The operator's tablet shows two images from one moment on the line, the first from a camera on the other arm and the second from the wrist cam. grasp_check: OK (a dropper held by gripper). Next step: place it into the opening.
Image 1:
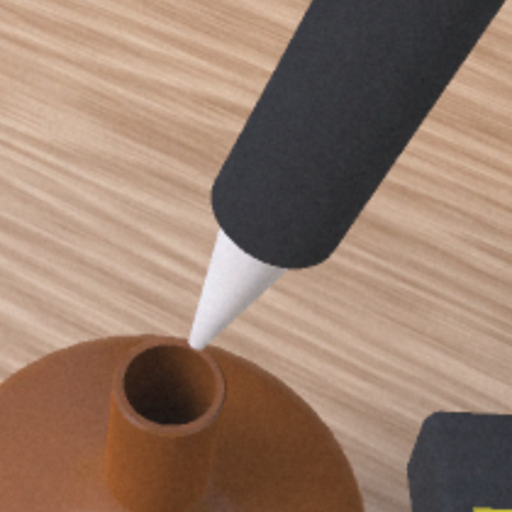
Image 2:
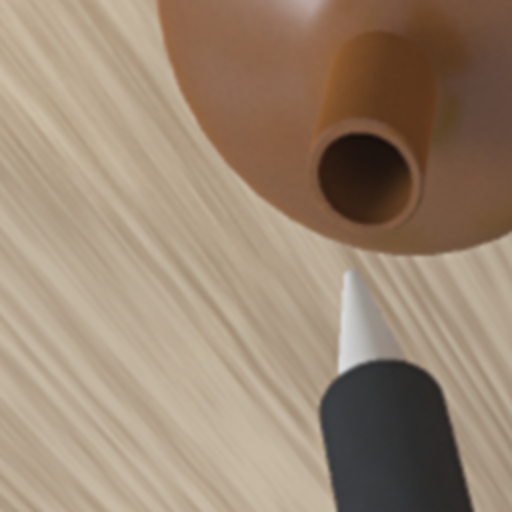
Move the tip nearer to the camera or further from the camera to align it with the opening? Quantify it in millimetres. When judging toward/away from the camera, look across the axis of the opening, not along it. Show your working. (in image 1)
Image 1: tip at (197, 342), opening at (170, 384)
Image 2: tip at (352, 277), opening at (365, 179)
Let g be the gap along the axis, d the offset away from image 1's camera, and s the offset to the right in image 1
s ≈ 2.2 mm
In image 1 it looks 4.9 mm out along the axis: 0.51 g + 0.86 d - 0.01 s = 4.9
In image 2 it looks 9.8 mm out along the axis: 0.47 g - 0.79 d + 0.39 s = 9.8
Solving: g = 14.3 mm, d = -2.8 mm
=> 2.8 mm further

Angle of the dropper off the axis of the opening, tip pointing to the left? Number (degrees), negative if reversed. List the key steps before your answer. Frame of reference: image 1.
Tip at (197, 342)
30 mm back along its center line: (308, 159)
If it were straight, that would be at (228, 163)
The difference has a component of 79.0 px to the right
At about 11.21 px/mm, that's 79.0 / 11.21 = 7.0 mm
Its tail end leans asin(7.0 / 30) = 13° that way, so its tip points to the left
=> +13

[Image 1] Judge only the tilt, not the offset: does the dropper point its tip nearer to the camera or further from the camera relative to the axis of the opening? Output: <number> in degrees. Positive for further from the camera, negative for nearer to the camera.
-5
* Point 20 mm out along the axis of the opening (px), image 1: (184, 287)
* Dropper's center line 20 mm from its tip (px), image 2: (379, 397)
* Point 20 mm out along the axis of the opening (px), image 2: (345, 274)
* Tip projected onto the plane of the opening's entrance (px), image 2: (365, 210)
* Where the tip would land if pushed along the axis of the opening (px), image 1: (185, 408)

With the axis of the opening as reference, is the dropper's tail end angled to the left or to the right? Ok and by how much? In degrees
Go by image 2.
14° right

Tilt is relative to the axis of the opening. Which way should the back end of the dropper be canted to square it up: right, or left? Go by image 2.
It should be canted left.
